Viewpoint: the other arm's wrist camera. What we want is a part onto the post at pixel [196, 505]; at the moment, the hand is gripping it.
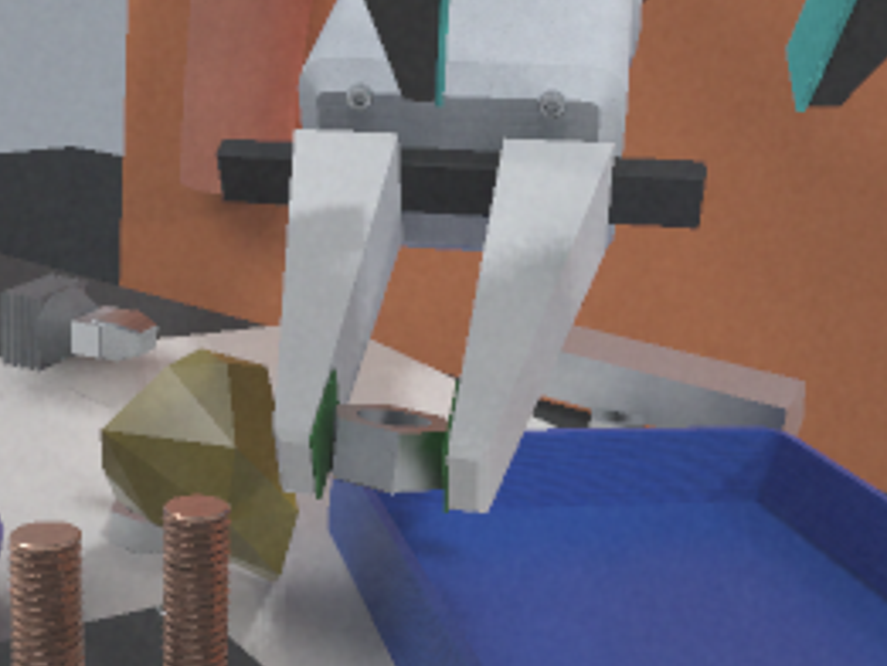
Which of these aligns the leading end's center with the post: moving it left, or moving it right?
Left
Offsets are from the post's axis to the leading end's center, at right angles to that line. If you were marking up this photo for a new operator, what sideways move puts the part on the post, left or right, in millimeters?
Left, 27.1 mm
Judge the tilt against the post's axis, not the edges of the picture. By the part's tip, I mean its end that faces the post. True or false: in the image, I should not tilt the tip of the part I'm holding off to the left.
True
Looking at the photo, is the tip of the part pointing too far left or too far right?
It's pointing too far left.
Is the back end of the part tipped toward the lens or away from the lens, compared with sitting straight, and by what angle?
Away from the lens, 3.9°
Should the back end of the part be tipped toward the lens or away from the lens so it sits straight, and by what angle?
Toward the lens, 3.9°
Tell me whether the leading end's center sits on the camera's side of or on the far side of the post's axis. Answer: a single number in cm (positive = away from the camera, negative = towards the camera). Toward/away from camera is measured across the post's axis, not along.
-0.58
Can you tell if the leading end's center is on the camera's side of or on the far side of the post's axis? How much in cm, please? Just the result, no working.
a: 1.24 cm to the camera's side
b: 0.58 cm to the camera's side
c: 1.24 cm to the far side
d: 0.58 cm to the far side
b
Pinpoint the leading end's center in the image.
(385, 476)
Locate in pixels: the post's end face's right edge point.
(229, 506)
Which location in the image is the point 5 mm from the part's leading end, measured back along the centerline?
(390, 441)
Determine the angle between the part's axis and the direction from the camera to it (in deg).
75.5°
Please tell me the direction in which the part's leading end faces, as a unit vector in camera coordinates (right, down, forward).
[-0.13, 0.98, 0.15]
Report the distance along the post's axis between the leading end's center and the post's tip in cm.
0.71 cm
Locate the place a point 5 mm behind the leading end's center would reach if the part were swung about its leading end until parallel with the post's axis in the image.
(387, 442)
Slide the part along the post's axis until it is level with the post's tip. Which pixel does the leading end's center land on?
(383, 523)
